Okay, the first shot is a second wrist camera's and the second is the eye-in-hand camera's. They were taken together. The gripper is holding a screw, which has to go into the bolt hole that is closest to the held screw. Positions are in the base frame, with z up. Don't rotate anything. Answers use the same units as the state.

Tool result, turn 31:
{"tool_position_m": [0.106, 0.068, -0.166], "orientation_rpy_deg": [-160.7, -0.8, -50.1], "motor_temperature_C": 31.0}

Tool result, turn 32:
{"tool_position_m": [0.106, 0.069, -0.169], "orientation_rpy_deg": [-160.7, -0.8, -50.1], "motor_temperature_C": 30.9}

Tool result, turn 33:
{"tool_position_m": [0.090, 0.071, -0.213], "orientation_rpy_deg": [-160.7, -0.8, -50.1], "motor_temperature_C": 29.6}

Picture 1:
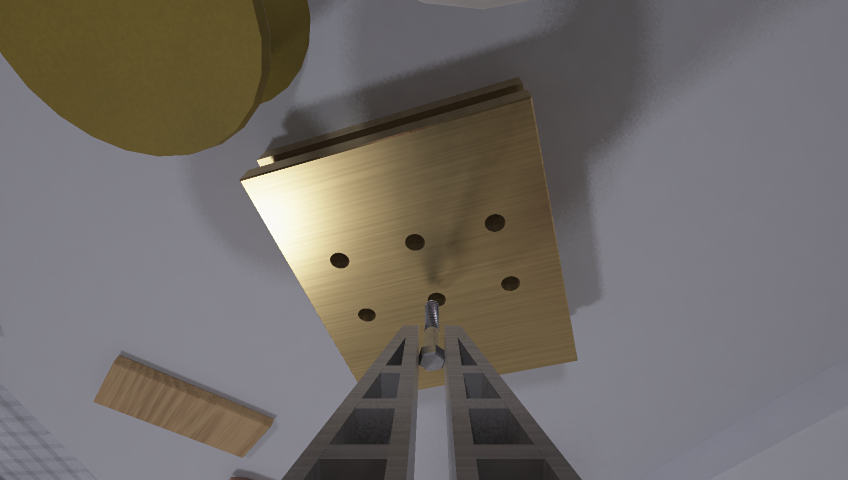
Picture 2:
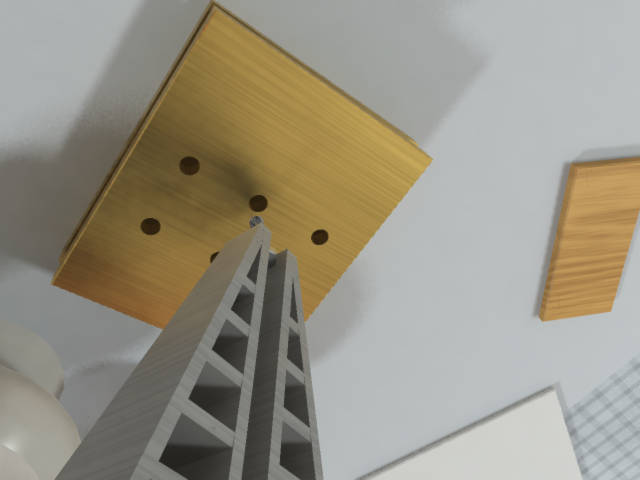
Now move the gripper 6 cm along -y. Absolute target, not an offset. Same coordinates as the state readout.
[0.090, 0.011, -0.213]
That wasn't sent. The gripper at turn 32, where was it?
[0.106, 0.069, -0.169]
